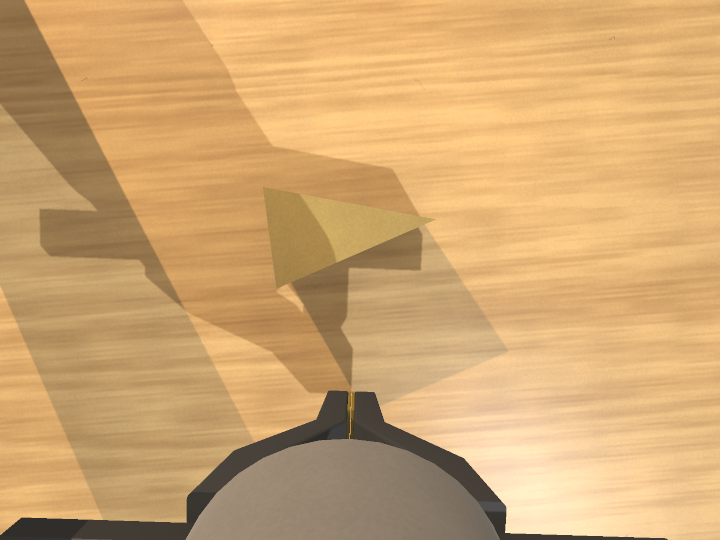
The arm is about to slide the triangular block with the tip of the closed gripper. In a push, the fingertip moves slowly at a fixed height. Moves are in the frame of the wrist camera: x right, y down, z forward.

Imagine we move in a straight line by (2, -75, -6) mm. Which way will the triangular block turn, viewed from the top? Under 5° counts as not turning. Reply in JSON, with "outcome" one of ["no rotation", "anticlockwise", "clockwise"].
{"outcome": "anticlockwise"}
